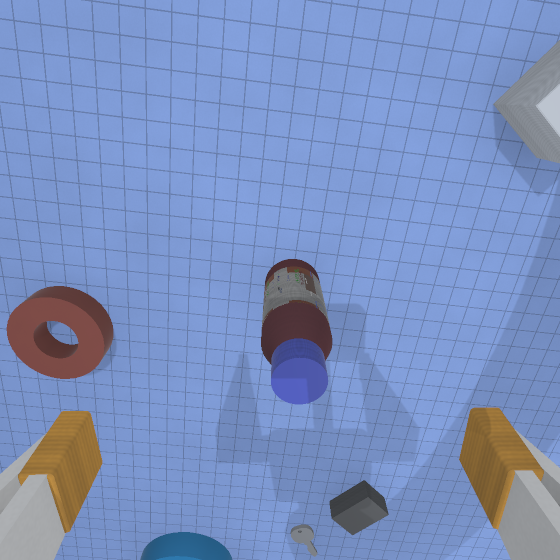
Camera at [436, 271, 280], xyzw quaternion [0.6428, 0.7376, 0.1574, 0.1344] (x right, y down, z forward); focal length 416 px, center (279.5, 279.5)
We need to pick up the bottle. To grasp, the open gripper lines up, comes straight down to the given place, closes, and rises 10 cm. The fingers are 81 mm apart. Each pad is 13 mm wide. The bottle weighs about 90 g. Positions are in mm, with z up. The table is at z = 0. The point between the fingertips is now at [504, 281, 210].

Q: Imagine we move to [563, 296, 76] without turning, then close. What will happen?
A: It's held firmly, and lifts cleanly.

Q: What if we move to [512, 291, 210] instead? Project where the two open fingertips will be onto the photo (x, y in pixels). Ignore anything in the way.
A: [143, 465] and [495, 462]
